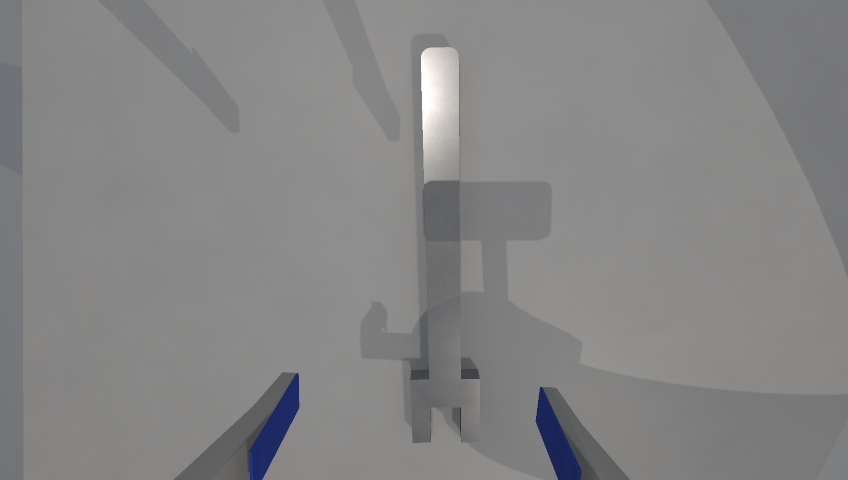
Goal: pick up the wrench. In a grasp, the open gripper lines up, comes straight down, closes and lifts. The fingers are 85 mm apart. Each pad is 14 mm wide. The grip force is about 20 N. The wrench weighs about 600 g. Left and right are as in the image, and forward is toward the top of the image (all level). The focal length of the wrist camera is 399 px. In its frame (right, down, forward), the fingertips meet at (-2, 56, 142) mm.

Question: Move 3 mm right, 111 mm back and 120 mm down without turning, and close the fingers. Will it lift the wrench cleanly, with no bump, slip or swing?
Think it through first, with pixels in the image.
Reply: Open fingertips: (368, 431) and (487, 438)
Their height above the table: 6 mm
Way in: clear.
The fingers overlap it by 6 mm from their tips.
Width at the pads: 46 mm
Once gripped, the pads press on it head-on.
Weight: about 600 g
Center of mass: (443, 281), 113 mm horizontally from the middle of where it's gripped
That's more twist than the pads can resist.
Answer: No

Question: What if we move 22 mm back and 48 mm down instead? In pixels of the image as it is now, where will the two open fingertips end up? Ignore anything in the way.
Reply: (334, 374) and (509, 384)

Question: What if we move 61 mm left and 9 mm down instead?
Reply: (148, 375) and (370, 387)

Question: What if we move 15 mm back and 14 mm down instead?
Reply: (313, 403) and (525, 415)

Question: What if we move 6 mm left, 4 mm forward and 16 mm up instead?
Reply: (262, 408) and (532, 424)
